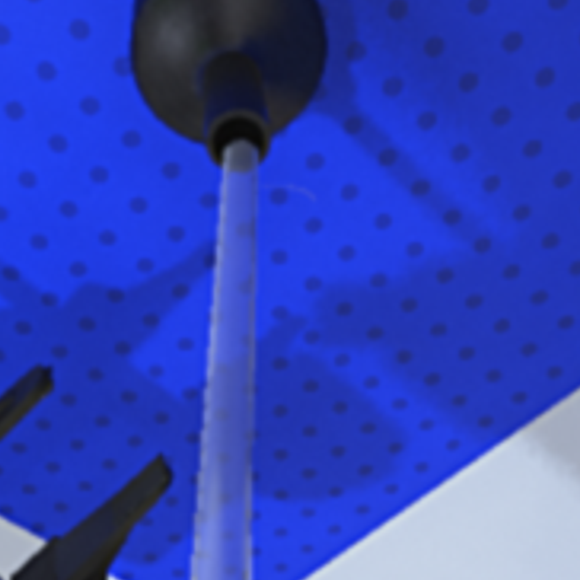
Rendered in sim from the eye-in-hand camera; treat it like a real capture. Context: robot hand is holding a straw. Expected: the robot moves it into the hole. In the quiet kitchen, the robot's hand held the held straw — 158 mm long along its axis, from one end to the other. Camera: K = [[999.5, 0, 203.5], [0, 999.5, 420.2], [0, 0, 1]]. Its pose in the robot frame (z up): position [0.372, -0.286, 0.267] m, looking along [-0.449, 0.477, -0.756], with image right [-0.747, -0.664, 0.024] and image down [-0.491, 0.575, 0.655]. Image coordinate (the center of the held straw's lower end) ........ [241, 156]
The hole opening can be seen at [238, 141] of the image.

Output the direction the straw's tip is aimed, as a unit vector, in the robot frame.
[-0.05, -0.05, -1.00]
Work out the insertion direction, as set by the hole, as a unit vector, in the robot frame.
[0.00, 0.00, -1.00]
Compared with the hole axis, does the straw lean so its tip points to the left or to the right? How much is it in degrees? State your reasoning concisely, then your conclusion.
Tip at [241, 156]
50 mm back along its center line: [234, 295]
If it were straight, that would be at [257, 293]
The difference has a component of 22.5 px to the left
At about 6.02 px/mm, that's 22.5 / 6.02 = 3.7 mm
Its rear end leans asin(3.7 / 50) = 4° that way, so its tip points to the right
=> right, 4°
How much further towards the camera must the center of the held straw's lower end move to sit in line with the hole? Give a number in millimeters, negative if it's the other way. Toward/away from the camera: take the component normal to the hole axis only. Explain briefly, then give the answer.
Tip at [241, 156], hole at [238, 141]
Gap along the axis ≈ 1.2 mm
Pushed straight in, it lands at [241, 154]
Its miss has a component of 12.7 px further from the camera
Scale that way ≈ 4.57 px/mm
Offset = 12.7 / 4.57 = 2.8 mm
=> +2.8
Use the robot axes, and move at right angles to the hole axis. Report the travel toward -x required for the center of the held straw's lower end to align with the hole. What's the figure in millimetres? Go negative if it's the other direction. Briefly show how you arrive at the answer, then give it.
Move to the right ≈ -0.3 mm, along [-0.66, -0.76, 0.00]
Move further from the camera ≈ -2.8 mm, along [-0.76, 0.66, 0.00]
x: -0.3 × -0.66 + -2.8 × -0.76 = 2.3 mm
=> -2.3
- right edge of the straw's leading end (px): [258, 155]
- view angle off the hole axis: 26°
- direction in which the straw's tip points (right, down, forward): [0.05, -0.66, 0.75]
